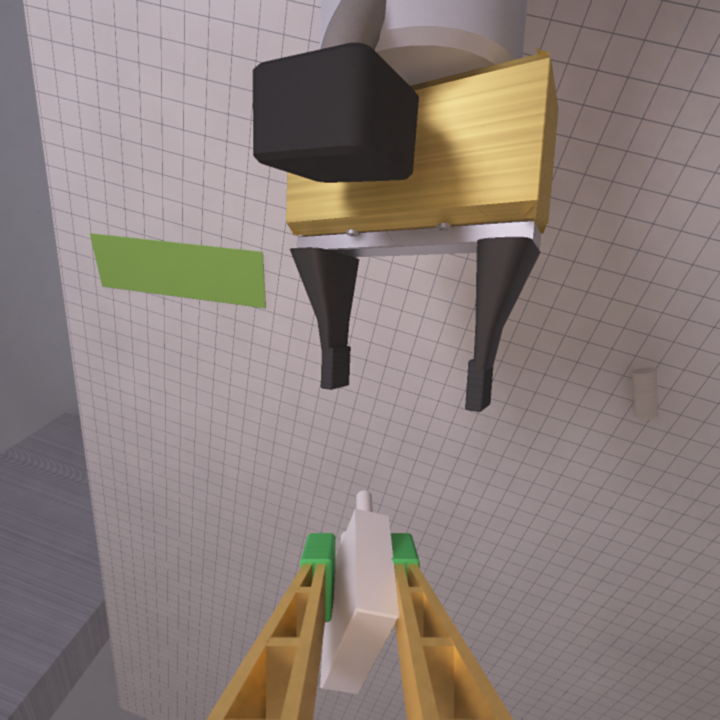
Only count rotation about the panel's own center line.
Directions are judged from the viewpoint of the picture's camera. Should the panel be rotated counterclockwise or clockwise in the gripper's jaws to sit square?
counterclockwise
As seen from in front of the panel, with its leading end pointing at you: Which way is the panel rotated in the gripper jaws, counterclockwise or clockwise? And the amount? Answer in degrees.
counterclockwise, 17°
